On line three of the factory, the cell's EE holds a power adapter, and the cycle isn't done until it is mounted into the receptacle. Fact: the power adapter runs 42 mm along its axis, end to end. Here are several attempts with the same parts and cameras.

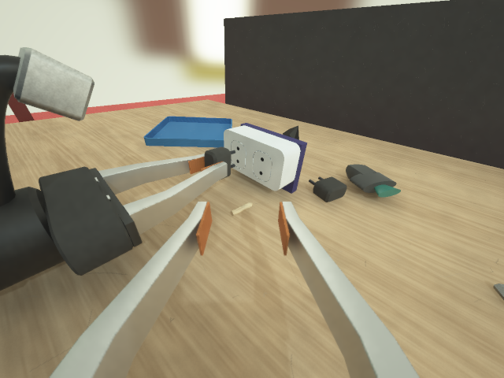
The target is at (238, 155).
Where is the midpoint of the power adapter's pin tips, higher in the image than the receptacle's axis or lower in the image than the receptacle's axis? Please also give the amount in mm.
Lower, 2.8 mm
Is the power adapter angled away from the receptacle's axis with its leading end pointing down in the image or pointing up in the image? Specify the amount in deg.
Down, 0.8 degrees
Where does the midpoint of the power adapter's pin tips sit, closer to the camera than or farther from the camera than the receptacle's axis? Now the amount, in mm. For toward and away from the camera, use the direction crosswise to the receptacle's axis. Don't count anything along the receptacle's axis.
Closer, 4.5 mm
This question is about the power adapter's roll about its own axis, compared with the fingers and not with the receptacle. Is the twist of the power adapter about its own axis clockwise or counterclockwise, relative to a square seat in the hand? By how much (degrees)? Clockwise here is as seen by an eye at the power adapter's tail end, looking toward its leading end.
Counterclockwise, 2.6 degrees
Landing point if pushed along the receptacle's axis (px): (240, 156)
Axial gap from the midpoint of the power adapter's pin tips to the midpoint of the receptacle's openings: 11.0 mm

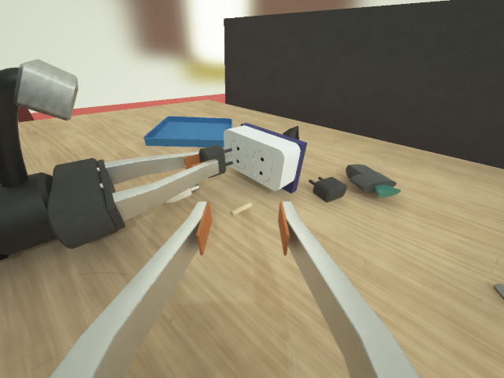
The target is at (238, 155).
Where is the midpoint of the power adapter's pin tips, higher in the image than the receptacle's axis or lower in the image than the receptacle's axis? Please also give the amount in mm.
Higher, 1.3 mm
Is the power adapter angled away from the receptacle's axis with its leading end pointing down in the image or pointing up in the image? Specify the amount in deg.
Down, 3.1 degrees
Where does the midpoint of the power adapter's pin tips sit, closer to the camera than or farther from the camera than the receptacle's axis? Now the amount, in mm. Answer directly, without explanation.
Farther, 2.9 mm
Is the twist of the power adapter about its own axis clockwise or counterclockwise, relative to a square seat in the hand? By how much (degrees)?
Counterclockwise, 2.9 degrees
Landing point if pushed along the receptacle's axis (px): (236, 154)
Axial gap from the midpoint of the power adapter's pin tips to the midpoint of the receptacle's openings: 8.1 mm

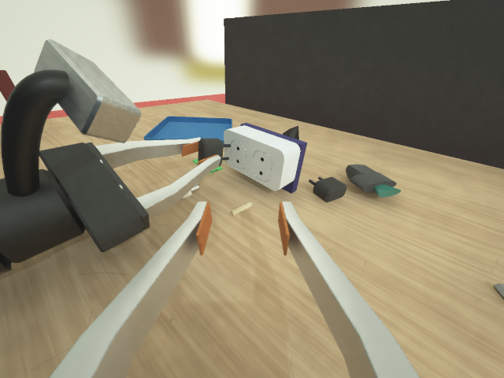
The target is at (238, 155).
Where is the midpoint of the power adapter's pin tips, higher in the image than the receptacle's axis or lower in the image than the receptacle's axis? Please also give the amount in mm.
Higher, 7.6 mm
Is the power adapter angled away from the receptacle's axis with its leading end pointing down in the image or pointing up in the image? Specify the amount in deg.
Down, 12.8 degrees
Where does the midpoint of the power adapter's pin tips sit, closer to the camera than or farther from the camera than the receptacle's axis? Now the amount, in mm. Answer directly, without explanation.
Farther, 13.7 mm
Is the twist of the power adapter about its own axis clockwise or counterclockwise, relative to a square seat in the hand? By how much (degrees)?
Counterclockwise, 19.9 degrees
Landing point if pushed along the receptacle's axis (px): (230, 151)
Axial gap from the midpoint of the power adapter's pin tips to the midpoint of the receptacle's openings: 2.0 mm

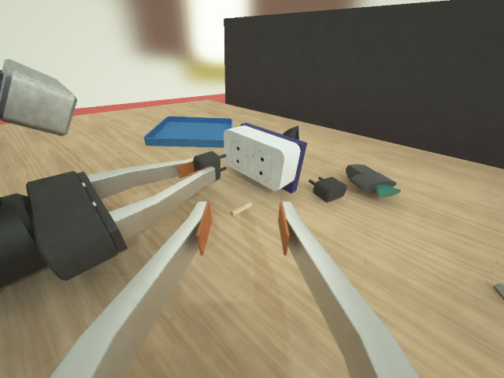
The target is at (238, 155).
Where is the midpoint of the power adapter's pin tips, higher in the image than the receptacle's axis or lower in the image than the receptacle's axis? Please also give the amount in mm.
Lower, 3.0 mm
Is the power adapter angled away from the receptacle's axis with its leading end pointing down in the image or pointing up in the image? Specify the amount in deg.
Up, 0.1 degrees
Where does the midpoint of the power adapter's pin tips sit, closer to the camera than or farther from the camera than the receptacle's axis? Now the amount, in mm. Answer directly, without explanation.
Farther, 4.6 mm
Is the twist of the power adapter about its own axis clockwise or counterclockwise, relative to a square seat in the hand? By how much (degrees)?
0.0 degrees
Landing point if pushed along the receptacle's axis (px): (236, 157)
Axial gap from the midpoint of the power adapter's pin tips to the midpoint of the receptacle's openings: 19.7 mm

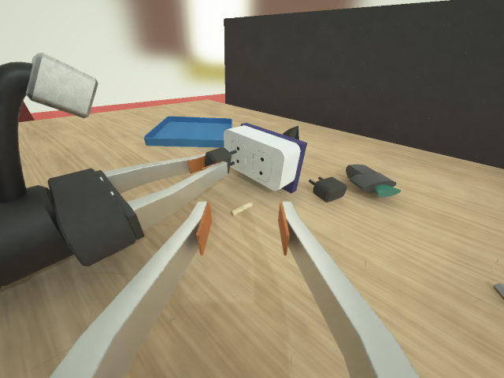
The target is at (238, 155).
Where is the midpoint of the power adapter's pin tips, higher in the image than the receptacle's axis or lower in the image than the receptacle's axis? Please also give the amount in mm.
Lower, 1.2 mm
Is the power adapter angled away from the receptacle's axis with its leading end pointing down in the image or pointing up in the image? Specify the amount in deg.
Up, 1.6 degrees
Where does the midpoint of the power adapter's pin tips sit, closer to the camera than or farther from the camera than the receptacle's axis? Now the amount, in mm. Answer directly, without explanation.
Closer, 1.3 mm
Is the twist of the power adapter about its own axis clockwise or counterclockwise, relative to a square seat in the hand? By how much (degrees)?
Clockwise, 17.3 degrees
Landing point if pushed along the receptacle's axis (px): (238, 155)
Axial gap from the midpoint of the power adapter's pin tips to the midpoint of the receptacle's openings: 7.1 mm

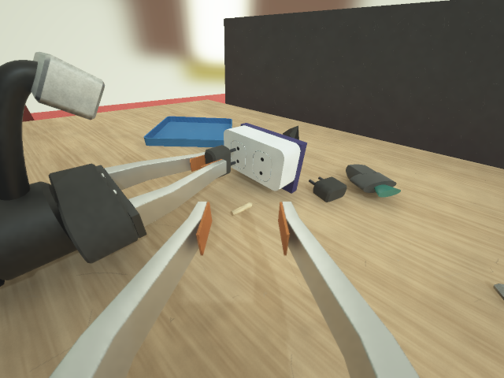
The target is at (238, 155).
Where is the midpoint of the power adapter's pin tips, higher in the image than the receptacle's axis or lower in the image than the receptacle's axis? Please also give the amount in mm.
0.0 mm
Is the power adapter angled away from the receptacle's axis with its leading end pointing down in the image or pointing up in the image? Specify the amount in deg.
0.0 degrees
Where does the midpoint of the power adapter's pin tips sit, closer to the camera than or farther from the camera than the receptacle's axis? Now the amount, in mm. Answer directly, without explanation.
0.0 mm
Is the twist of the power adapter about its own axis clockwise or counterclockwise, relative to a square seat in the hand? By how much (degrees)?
0.0 degrees
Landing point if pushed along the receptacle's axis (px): (238, 155)
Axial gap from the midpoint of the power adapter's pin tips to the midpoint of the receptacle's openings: 4.9 mm

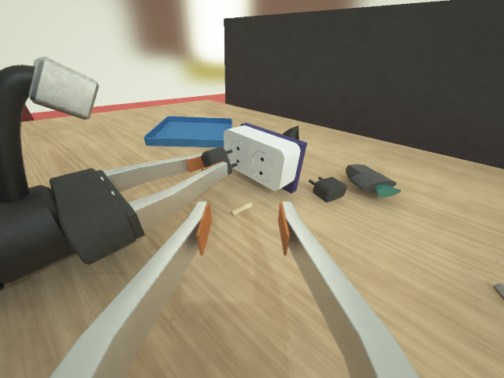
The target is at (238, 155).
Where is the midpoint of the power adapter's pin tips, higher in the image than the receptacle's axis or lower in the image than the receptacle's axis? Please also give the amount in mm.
Lower, 1.6 mm
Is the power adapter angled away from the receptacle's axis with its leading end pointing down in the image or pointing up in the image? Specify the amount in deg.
0.0 degrees
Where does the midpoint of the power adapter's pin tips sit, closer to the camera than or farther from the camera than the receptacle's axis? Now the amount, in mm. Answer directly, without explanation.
Farther, 1.8 mm
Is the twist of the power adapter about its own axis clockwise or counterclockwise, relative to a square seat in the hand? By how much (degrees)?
Counterclockwise, 28.3 degrees
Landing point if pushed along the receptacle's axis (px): (237, 156)
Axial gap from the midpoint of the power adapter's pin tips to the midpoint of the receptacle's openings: 6.3 mm

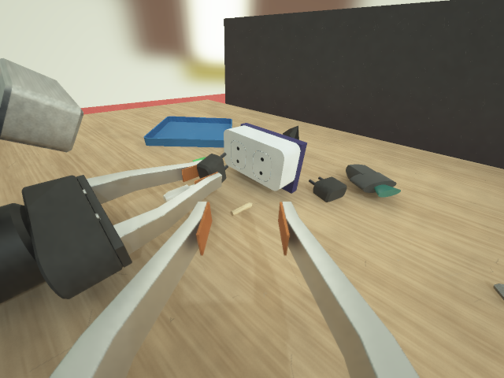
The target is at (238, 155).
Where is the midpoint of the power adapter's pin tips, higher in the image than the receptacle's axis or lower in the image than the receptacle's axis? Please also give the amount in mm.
Lower, 1.0 mm
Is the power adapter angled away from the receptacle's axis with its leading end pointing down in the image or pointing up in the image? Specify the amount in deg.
Up, 16.2 degrees
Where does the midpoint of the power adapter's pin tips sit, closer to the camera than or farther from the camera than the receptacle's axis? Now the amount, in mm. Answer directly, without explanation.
Closer, 2.6 mm
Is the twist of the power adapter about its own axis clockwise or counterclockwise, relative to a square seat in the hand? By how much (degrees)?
Counterclockwise, 4.0 degrees
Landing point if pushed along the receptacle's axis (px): (239, 155)
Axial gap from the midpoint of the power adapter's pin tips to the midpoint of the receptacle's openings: 22.8 mm
